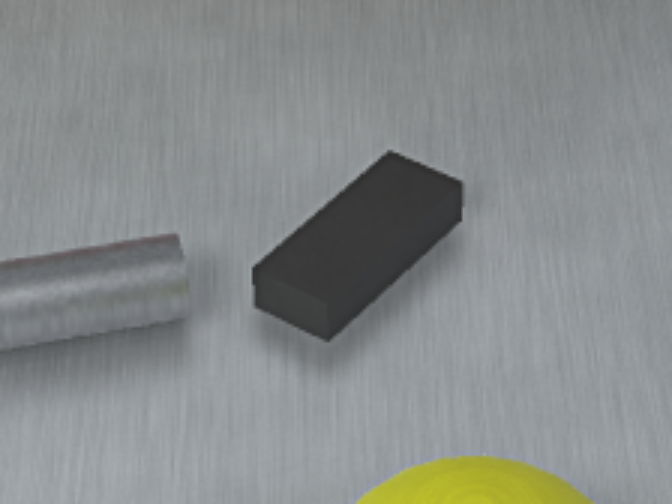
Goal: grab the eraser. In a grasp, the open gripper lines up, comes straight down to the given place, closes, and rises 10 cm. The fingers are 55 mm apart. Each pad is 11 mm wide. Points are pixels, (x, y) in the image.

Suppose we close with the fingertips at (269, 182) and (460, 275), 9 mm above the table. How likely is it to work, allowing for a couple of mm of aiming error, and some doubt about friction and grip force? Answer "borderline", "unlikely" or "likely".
borderline
